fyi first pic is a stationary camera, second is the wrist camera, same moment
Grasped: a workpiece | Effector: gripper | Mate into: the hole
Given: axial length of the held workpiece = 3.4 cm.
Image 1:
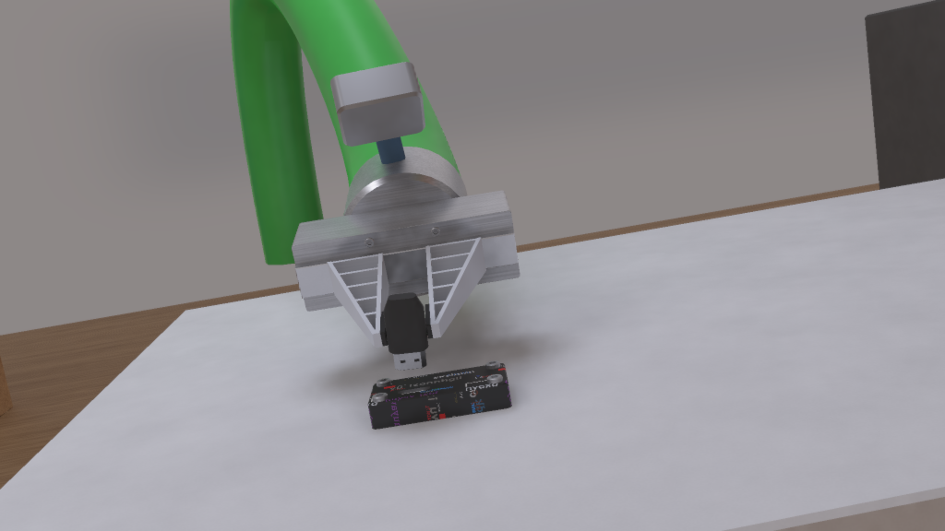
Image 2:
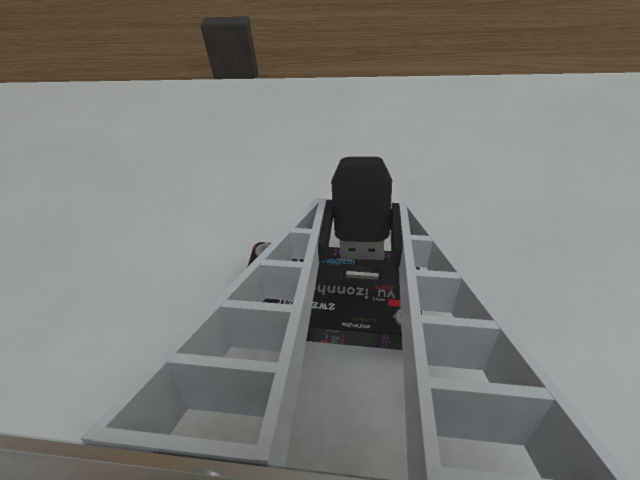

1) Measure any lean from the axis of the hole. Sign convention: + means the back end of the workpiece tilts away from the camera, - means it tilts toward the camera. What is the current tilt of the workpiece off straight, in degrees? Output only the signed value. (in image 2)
+13
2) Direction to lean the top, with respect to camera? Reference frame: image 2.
Toward the camera.
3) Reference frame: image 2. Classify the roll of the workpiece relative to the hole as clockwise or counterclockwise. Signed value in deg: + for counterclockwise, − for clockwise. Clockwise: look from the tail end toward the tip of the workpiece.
0
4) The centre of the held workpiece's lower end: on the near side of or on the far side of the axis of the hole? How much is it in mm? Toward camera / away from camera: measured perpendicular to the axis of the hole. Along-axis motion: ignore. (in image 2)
Near side, 0.5 mm
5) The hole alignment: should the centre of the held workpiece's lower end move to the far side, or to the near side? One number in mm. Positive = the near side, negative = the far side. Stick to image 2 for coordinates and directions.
-0.5
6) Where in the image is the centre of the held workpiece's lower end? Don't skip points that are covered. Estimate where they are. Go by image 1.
(411, 367)
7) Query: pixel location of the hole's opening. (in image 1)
(413, 390)
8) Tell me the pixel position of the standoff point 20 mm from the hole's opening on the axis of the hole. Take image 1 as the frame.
(406, 347)
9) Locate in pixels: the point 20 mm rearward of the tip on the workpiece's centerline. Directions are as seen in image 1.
(405, 326)
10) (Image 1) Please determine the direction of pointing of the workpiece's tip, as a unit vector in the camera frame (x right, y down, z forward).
[0.09, 0.92, 0.38]
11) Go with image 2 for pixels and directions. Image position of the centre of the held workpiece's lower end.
(362, 255)
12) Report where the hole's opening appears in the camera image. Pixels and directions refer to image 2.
(362, 272)
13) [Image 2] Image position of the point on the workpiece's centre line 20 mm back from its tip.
(361, 204)
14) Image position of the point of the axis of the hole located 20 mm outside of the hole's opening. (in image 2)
(365, 236)
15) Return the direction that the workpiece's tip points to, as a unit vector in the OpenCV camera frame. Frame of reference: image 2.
[0.07, 0.79, 0.61]
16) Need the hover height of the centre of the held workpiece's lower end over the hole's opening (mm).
10.6 mm
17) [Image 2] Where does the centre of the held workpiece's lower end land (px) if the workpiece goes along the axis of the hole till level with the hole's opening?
(360, 273)
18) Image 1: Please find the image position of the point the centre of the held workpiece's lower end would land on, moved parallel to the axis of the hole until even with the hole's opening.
(415, 389)
